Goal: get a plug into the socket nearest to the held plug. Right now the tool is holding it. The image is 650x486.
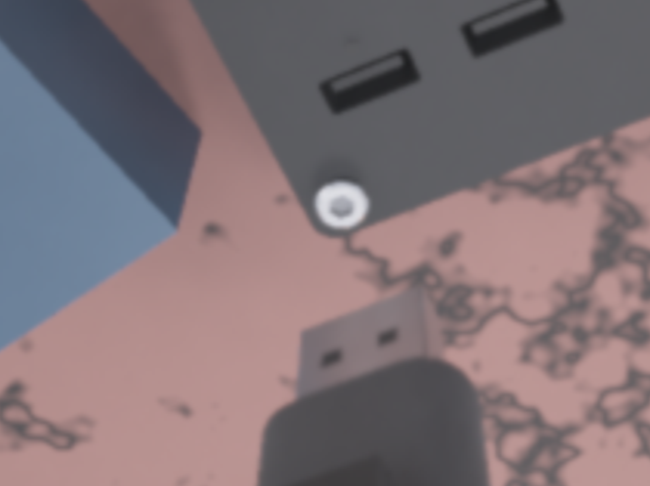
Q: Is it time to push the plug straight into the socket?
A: Yes. It's lined up and straight, so push it straight in.
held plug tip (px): [370, 325]
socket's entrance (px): [369, 82]
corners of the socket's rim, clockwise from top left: [316, 83], [407, 46], [423, 80], [333, 116]
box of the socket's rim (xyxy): [316, 46, 423, 116]
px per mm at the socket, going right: 7.8
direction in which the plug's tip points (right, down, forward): [0.00, -0.34, 0.94]
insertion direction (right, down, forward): [0.00, -0.34, 0.94]
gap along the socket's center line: 49 mm
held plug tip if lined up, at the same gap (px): [372, 324]
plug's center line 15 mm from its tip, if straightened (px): [371, 446]
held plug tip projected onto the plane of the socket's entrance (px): [368, 82]
